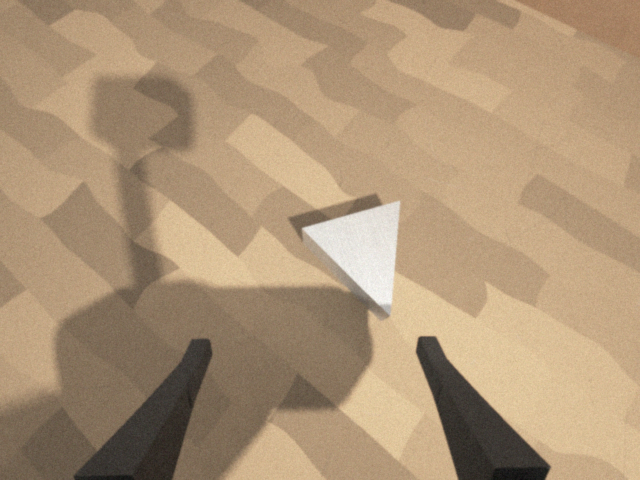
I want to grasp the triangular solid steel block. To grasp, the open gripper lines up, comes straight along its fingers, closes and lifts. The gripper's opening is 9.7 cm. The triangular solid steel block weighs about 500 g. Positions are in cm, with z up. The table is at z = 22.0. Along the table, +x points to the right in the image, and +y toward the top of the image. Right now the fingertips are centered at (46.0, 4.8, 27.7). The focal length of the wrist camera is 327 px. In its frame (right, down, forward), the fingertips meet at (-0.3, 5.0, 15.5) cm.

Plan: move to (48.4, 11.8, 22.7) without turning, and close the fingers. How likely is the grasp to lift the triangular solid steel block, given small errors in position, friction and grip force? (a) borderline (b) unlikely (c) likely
a

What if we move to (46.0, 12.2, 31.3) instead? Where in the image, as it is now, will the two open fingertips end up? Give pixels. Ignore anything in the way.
(206, 168) and (423, 168)

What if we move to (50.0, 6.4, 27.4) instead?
(298, 312) and (491, 310)

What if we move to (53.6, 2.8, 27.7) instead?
(377, 392) and (587, 389)

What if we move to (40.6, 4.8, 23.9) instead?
(138, 349) and (306, 347)

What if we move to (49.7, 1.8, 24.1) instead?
(294, 406) and (470, 403)

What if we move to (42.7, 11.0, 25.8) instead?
(178, 236) and (342, 235)

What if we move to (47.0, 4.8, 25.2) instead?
(243, 348) and (421, 346)

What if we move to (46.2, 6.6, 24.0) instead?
(236, 316) and (399, 314)
